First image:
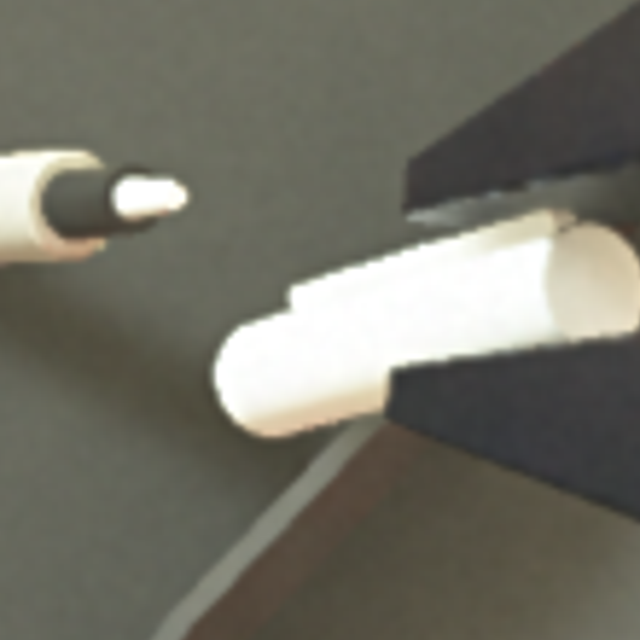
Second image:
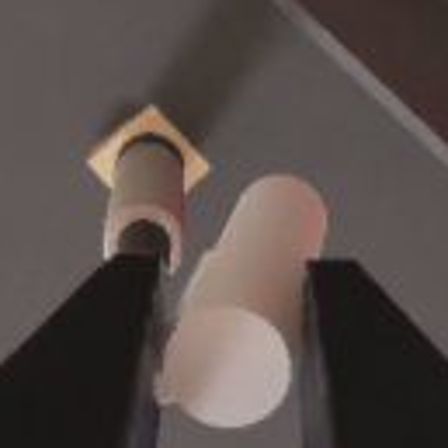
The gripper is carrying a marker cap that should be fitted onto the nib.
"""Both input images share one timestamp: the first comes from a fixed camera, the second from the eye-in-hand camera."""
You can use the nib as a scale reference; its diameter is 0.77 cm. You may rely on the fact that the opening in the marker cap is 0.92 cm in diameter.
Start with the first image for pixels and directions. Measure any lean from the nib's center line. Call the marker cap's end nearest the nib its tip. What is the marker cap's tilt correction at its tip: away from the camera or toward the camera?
The tip needs 3° away from the camera.
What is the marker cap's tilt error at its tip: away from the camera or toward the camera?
The tip is off by 3° toward the camera.
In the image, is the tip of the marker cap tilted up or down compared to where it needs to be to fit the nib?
down
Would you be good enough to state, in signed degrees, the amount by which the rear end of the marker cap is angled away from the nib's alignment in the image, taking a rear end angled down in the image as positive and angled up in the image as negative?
-8°
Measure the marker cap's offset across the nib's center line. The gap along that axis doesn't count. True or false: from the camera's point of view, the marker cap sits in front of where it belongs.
False
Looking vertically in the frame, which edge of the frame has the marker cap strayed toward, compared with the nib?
The bottom edge
